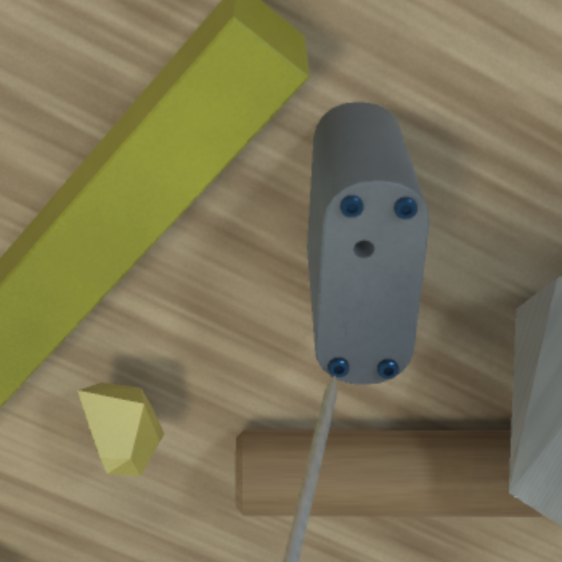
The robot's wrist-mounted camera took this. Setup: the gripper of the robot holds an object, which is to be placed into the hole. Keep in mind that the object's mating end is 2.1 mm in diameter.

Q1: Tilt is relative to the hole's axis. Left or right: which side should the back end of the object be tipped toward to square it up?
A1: Right
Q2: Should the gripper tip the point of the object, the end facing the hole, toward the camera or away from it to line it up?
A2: Away from it
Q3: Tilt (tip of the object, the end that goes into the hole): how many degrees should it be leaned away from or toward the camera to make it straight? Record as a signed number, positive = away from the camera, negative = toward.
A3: 8.8°
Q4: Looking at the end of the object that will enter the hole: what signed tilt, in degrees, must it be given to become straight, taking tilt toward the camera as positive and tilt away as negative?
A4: -8.8°
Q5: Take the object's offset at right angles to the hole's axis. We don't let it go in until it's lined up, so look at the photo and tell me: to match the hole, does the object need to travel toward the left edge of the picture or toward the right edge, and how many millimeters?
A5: Toward the right edge, 8.8 mm
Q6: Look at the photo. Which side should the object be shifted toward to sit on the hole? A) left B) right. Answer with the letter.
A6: B
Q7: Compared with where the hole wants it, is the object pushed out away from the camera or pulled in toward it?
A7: Pulled in
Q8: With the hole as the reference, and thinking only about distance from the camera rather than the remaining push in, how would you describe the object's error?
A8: Closer to the camera than the target
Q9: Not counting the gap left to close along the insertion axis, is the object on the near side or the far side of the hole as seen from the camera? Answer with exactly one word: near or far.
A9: near
